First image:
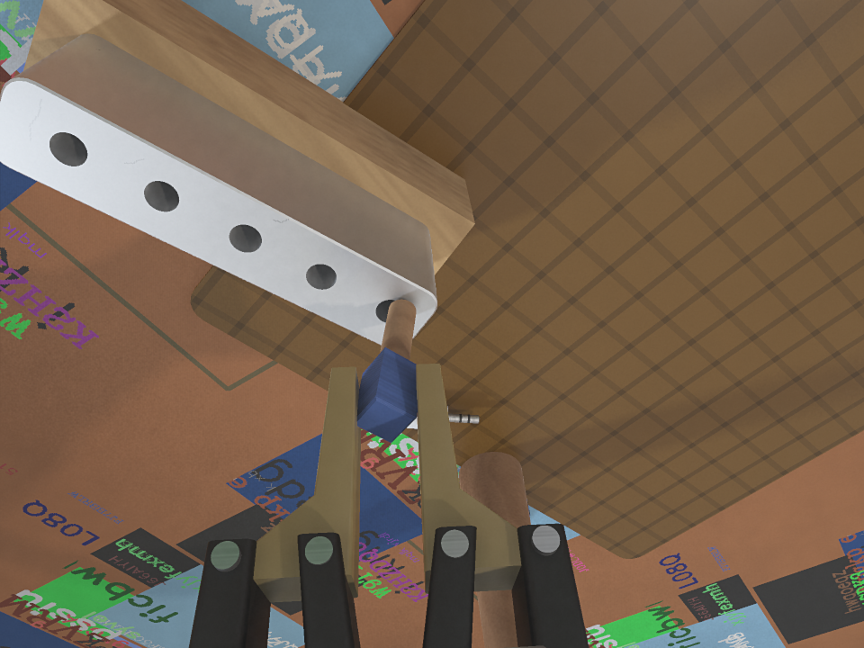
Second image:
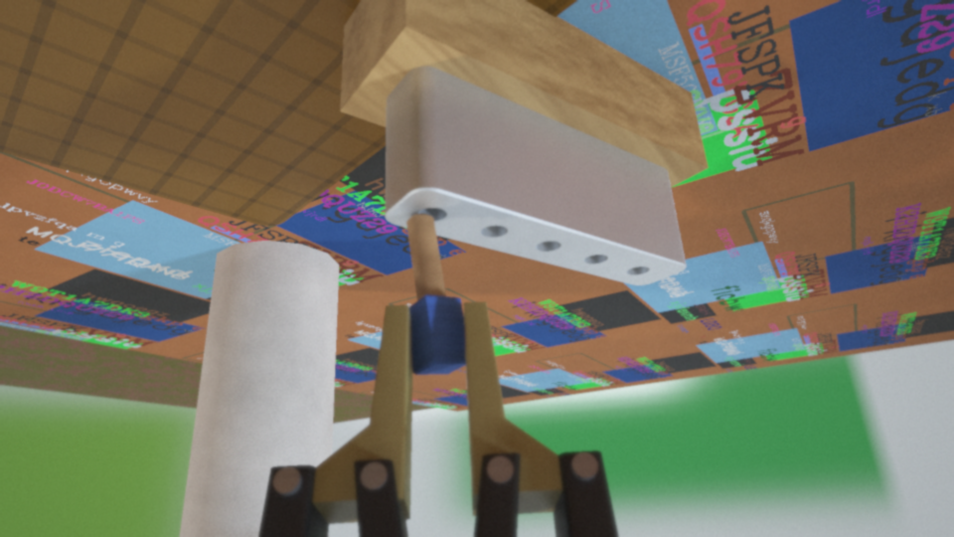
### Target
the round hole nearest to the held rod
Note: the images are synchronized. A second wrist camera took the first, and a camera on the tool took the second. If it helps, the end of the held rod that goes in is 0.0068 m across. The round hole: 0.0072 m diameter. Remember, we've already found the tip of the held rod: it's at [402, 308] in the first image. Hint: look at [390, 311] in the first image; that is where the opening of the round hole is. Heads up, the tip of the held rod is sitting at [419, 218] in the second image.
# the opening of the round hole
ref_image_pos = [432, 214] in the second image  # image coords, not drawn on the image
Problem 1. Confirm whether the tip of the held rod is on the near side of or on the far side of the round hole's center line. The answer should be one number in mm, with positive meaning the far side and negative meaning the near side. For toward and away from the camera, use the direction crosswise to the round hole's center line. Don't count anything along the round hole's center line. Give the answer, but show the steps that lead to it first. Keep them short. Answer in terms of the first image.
The first image: tip at [402, 308], round hole at [390, 311]
The second image: tip at [419, 218], round hole at [432, 214]
Let g be the gap along the axis, d the offset away from the first image's camera, and s the offset to the right in the first image
s ≈ 3.1 mm
In the first image it looks -0.7 mm out along the axis: 0.59 g + 0.81 d - 0.01 s = -0.7
In the second image it looks 0.9 mm out along the axis: 0.89 g - 0.46 d + 0.01 s = 0.9
Solving: g = 0.4 mm, d = -1.1 mm
=> -1.1
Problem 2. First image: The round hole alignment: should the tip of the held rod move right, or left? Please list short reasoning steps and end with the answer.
Tip at [402, 308], round hole at [390, 311]
Gap along the axis ≈ 0.4 mm
Pushed straight in, it lands at [402, 307]
Its miss has a component of 12.7 px right
Scale that way ≈ 4.08 px/mm
Offset = 12.7 / 4.08 = 3.1 mm
=> left
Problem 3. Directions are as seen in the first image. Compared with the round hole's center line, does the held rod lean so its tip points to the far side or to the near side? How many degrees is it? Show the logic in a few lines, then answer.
Tip at [402, 308]
30 mm back along its center line: [388, 394]
If it were straight, that would be at [405, 393]
The difference has a component of 1.4 px to the far side
At about 3.52 px/mm, that's 1.4 / 3.52 = 0.4 mm
Its tail end leans asin(0.4 / 30) = 1° that way, so its tip points to the near side
=> near side, 1°
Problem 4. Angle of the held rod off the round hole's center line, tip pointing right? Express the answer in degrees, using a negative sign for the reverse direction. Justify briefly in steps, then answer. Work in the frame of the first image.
Tip at [402, 308]
30 mm back along its center line: [388, 394]
If it were straight, that would be at [405, 393]
The difference has a component of 17.3 px left
At about 4.83 px/mm, that's 17.3 / 4.83 = 3.6 mm
Its tail end leans asin(3.6 / 30) = 7° that way, so its tip points right
=> 7
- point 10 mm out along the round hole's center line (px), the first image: [390, 336]
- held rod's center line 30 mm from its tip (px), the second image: [437, 335]
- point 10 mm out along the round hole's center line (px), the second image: [433, 252]
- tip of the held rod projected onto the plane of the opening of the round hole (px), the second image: [419, 217]
